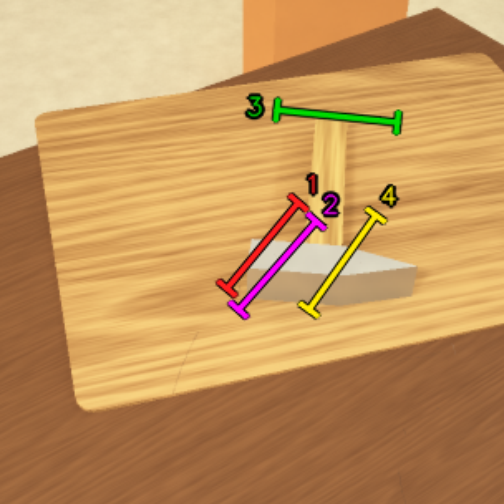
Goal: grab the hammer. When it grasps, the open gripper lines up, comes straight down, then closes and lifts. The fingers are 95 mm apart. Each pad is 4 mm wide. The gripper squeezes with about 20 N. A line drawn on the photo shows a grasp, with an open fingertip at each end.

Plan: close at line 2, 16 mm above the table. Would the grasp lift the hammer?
No
